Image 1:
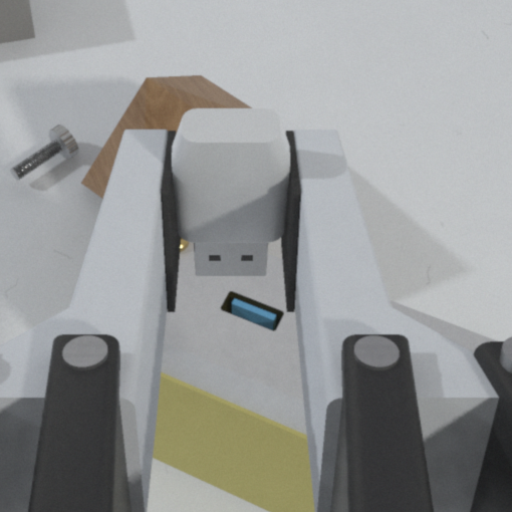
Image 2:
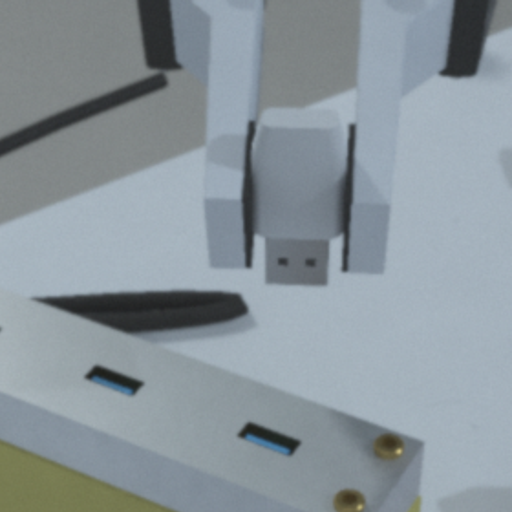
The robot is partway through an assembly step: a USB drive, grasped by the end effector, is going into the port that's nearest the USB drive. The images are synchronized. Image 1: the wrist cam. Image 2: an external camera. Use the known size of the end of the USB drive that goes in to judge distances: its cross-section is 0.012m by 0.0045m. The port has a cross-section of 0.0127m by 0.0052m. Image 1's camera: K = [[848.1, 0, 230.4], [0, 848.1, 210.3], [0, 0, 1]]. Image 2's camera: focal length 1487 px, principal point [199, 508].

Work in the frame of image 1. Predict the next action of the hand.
Roll the USB drive 25° clockwise, as seen from its top. Shift the USB drive 4.2 mm to the right and 10.4 mm further from the camera. Then push it straight in.
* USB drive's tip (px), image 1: [230, 265]
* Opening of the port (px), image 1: [252, 310]
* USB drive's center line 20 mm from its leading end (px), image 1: [230, 193]
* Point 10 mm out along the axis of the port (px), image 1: [253, 285]
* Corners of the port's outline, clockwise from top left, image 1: [229, 290], [285, 312], [275, 332], [219, 309]
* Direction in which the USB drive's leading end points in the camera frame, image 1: [0.00, 0.60, 0.80]
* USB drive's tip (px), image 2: [296, 278]
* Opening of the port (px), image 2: [269, 438]
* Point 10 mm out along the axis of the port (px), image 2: [269, 402]
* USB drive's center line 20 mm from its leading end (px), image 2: [298, 191]
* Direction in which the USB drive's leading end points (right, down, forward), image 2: [0.03, 0.69, 0.72]
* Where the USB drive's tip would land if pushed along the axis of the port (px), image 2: [293, 405]
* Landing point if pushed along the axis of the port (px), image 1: [230, 355]
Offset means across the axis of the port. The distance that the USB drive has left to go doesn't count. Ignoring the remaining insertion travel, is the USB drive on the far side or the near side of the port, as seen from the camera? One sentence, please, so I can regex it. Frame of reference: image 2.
It is on the far side.
